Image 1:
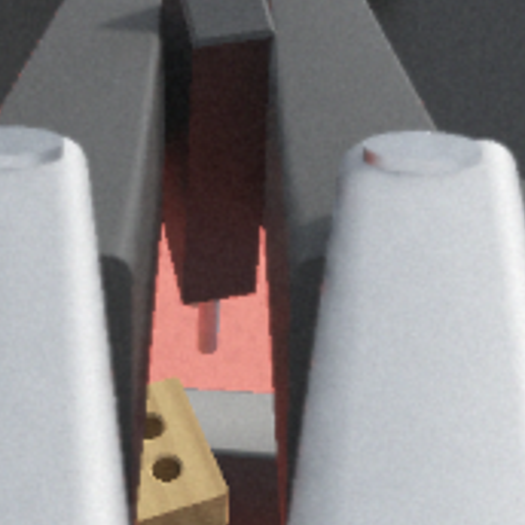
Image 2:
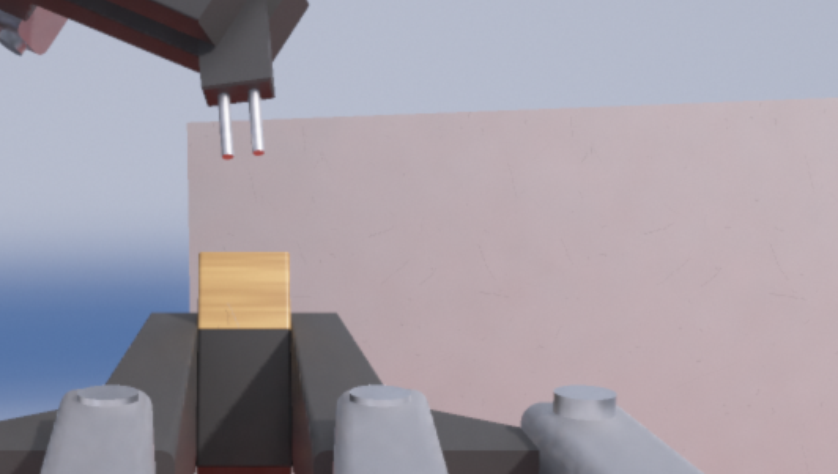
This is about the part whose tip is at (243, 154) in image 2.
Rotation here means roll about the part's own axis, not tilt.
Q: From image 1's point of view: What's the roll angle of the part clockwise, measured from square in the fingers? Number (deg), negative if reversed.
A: -12
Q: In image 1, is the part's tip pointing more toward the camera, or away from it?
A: away
